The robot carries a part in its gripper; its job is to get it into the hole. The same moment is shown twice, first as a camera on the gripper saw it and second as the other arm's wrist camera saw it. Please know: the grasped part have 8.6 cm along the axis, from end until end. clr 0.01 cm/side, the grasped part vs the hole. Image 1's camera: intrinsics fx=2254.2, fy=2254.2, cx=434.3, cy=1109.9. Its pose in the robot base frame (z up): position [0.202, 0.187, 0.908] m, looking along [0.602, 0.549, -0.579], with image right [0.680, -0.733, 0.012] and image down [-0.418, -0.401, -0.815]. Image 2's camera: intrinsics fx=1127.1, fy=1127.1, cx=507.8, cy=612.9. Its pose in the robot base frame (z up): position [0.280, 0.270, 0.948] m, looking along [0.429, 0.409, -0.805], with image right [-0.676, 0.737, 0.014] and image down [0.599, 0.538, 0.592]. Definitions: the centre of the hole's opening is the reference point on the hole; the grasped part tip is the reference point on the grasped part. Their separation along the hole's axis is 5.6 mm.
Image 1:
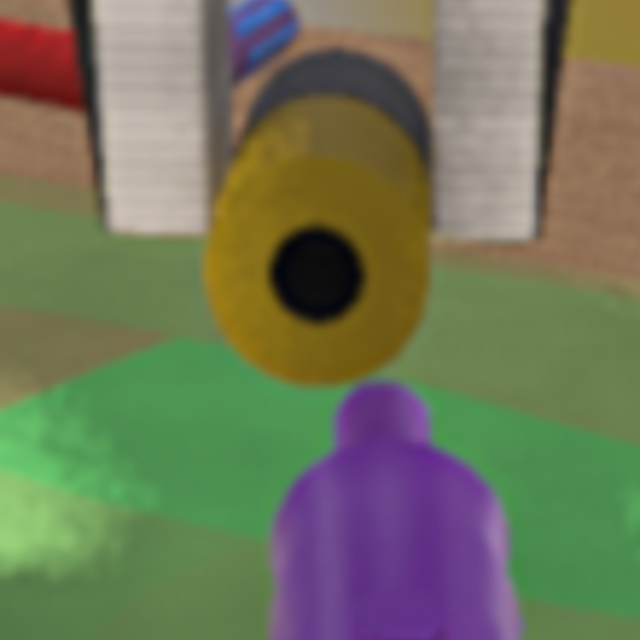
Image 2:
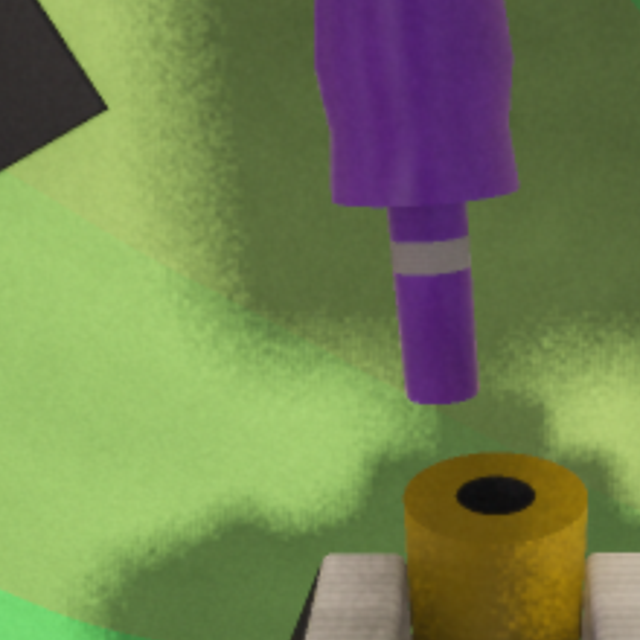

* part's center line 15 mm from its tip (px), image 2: x=427, y=218
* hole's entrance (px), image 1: x=317, y=275
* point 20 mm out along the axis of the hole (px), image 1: x=300, y=368
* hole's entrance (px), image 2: x=495, y=495
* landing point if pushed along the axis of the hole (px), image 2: x=444, y=450
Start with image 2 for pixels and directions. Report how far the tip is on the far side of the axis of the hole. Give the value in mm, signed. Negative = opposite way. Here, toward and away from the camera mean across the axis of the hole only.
8.5
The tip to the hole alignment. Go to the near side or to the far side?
near side
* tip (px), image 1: x=381, y=421
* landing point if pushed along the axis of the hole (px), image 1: x=383, y=395
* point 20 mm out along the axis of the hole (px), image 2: x=494, y=264
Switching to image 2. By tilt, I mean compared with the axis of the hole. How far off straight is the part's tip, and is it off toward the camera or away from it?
8.6°, toward the camera
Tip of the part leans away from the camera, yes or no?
No
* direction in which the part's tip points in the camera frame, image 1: [-0.05, -0.70, 0.71]
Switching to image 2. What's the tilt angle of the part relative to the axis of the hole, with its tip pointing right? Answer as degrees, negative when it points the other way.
3.1
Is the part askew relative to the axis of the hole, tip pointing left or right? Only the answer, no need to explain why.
right
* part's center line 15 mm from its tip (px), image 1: x=388, y=533
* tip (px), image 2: x=442, y=394
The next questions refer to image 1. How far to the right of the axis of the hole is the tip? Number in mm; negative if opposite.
5.7
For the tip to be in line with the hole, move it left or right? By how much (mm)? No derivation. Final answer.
5.7 mm left
